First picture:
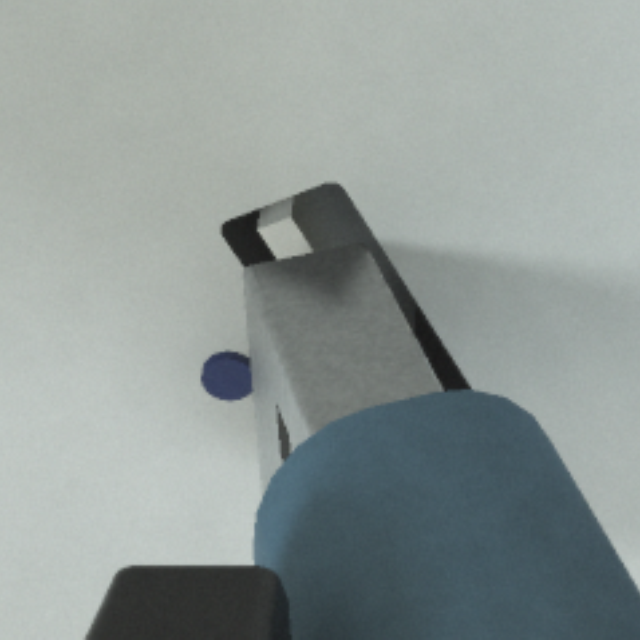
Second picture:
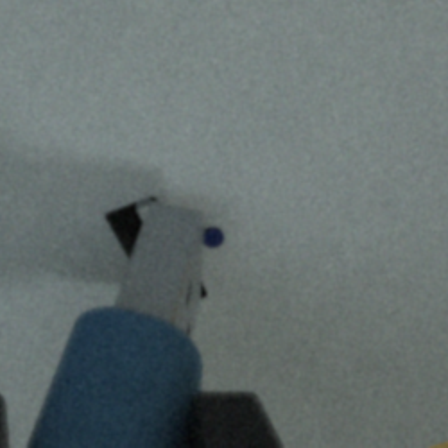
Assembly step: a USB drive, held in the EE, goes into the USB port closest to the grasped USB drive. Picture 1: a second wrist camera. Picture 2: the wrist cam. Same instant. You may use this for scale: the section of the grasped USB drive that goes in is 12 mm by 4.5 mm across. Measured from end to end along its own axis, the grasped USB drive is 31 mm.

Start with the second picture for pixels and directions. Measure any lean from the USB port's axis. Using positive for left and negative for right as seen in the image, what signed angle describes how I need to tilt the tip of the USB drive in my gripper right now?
19.9°

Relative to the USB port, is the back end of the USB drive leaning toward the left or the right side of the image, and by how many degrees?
Toward the left side, 19.9 degrees

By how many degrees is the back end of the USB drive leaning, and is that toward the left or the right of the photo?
19.9°, toward the left.

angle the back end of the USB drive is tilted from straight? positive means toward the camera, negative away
-7.8°

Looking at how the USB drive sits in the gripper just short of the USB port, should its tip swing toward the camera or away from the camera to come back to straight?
Its tip should swing 7.8° away from the camera.

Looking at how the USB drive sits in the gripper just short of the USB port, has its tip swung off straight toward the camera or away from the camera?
Its tip has swung 7.8° toward the camera.

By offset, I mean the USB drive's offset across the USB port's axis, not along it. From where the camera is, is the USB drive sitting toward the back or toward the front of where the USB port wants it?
front

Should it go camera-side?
No.

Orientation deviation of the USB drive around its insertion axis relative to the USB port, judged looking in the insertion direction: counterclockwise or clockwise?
clockwise

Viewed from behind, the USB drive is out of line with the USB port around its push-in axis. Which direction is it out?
Clockwise

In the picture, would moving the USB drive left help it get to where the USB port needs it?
Yes
